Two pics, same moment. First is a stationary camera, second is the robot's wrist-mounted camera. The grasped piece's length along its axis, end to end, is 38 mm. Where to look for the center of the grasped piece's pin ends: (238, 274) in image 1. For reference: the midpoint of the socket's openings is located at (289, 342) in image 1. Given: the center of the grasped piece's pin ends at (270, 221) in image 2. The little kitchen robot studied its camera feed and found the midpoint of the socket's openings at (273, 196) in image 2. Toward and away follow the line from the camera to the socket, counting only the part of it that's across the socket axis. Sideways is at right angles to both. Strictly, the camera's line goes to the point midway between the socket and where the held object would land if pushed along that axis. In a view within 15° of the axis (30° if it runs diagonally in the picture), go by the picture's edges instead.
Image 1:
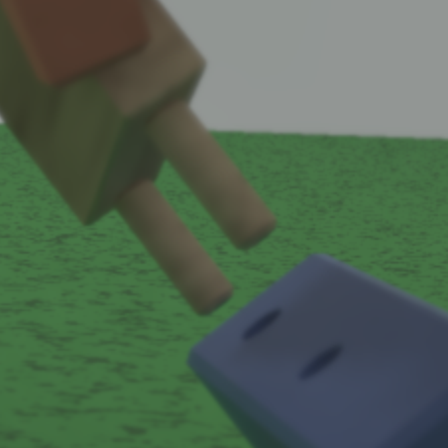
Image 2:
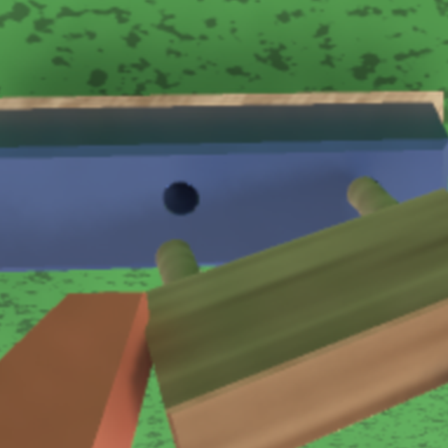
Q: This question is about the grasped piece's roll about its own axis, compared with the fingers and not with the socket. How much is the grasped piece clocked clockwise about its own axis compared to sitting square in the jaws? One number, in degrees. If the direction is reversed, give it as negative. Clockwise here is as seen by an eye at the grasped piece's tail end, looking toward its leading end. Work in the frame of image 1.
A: -10
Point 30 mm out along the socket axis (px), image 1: (108, 105)
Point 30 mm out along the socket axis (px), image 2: (259, 295)
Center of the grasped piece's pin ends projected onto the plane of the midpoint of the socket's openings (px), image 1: (290, 341)
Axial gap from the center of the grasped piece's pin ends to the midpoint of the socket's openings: 8.7 mm
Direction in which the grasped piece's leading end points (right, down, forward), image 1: [0.62, 0.78, -0.05]
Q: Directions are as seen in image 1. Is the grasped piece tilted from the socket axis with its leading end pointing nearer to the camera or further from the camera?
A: Nearer
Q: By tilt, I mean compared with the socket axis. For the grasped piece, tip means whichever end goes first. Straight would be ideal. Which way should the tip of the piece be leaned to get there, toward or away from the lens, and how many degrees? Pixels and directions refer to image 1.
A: Away from the lens, 19°
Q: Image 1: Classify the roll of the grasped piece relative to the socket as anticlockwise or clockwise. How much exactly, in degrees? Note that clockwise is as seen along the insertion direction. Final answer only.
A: 11 deg anticlockwise
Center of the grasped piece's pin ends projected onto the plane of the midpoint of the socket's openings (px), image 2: (274, 197)
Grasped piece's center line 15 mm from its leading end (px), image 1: (147, 156)
